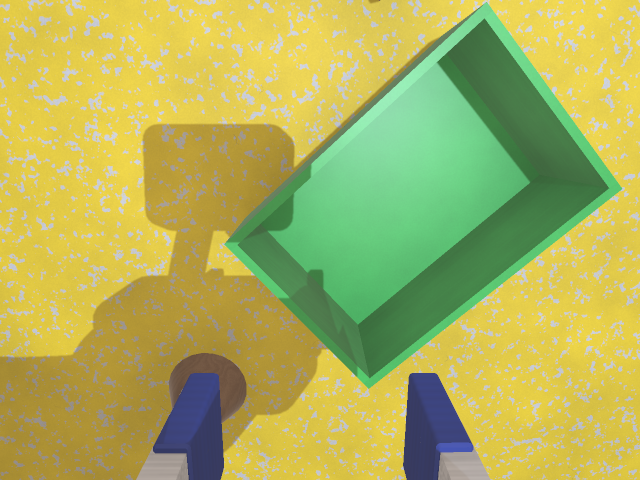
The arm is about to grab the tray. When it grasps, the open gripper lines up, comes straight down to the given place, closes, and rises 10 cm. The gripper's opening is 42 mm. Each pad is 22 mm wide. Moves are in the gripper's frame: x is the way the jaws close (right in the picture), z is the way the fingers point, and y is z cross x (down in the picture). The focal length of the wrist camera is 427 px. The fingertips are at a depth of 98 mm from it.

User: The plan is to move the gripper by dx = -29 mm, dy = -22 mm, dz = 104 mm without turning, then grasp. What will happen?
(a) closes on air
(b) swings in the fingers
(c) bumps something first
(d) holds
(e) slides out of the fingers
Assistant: d

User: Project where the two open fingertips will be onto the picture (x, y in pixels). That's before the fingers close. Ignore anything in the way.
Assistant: (203, 228) and (296, 228)

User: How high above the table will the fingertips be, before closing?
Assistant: 48 mm

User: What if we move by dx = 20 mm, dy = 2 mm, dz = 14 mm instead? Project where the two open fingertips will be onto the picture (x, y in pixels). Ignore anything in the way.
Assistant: (309, 393) and (468, 392)

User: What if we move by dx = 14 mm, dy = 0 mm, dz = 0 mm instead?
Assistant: (283, 421) and (466, 420)

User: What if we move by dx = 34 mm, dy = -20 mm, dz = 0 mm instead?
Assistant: (375, 343) and (566, 343)

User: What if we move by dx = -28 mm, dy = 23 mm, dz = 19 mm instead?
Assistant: (141, 446) and (290, 446)

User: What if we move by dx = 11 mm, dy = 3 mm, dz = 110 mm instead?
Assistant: (292, 275) and (379, 275)

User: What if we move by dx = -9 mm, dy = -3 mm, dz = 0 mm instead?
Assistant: (179, 409) and (365, 408)
